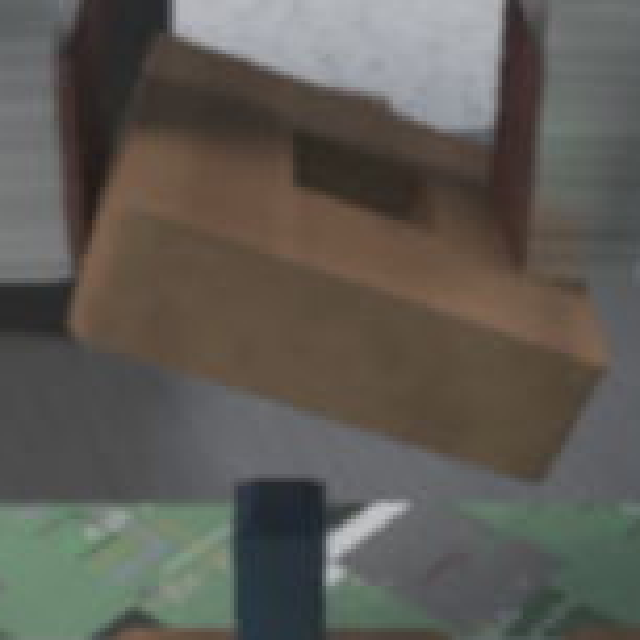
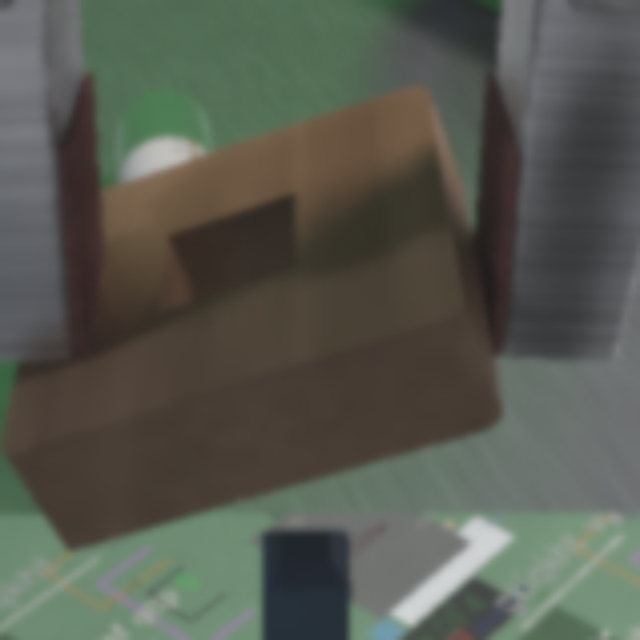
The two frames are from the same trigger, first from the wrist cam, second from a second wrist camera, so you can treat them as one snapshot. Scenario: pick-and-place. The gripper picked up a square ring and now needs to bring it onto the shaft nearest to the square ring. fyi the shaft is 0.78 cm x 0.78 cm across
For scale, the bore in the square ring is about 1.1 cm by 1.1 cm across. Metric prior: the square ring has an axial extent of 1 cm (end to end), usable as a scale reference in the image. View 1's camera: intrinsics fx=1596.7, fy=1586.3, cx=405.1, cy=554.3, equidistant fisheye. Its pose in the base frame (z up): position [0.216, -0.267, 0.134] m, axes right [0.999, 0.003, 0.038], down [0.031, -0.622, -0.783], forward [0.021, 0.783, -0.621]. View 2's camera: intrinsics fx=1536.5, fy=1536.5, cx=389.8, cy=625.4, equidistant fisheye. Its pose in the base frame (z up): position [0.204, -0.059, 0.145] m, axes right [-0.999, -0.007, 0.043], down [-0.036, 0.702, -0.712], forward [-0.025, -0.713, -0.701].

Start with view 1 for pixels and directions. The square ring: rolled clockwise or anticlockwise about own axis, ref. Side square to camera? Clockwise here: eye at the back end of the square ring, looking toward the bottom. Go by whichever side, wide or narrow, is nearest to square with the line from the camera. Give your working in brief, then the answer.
Across its bottom, its midline runs from (93, 226) to (518, 367)
Square to the camera, that would run from (102, 209) to (519, 388)
So it's rolled about 11° anticlockwise
Final answer: Anticlockwise
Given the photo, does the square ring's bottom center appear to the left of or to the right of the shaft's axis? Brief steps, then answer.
Bottom at (311, 297), shaft at (279, 493)
Gap along the axis ≈ 19.5 mm
Pushed straight on, it lands at (310, 502)
Its miss has a component of 30.5 px to the right
Scale that way ≈ 12.04 px/mm
Offset = 30.5 / 12.04 = 2.5 mm
Final answer: Right
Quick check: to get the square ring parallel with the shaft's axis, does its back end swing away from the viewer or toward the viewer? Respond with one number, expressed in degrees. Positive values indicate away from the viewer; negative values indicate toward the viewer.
-2
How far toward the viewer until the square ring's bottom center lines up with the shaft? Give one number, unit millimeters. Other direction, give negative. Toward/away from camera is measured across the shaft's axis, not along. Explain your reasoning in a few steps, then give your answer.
View 1: bottom at (311, 297), shaft at (279, 493)
View 2: bottom at (276, 352), shaft at (306, 544)
Let g be the gap along the axis, d the offset away from view 1's camera, and s the offset to the right in view 1
s ≈ 2.5 mm
In view 1 it looks 14.9 mm out along the axis: 0.81 g + 0.59 d - 0.01 s = 14.9
In view 2 it looks 15.5 mm out along the axis: 0.75 g - 0.66 d - 0.01 s = 15.5
Solving: g = 19.5 mm, d = -1.4 mm
Final answer: -1.4
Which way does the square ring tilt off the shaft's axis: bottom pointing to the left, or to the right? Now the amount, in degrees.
Left, 21°
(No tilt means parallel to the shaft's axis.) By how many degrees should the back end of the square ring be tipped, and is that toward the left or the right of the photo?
21°, toward the left.
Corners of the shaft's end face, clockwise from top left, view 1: (255, 478), (305, 478), (305, 508), (253, 508)
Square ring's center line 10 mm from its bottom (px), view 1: (361, 185)
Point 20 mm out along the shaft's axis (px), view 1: (278, 283)
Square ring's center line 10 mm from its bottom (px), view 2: (230, 255)
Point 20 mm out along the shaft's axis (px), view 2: (308, 357)
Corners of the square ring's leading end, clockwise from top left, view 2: (101, 298), (462, 181), (507, 428), (61, 558)
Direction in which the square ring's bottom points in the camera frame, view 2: [0.31, 0.64, 0.70]
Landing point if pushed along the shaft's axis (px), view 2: (277, 534)
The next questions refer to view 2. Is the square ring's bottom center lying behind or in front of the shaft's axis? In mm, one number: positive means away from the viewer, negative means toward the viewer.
1.4
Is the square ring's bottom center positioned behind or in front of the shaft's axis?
Behind
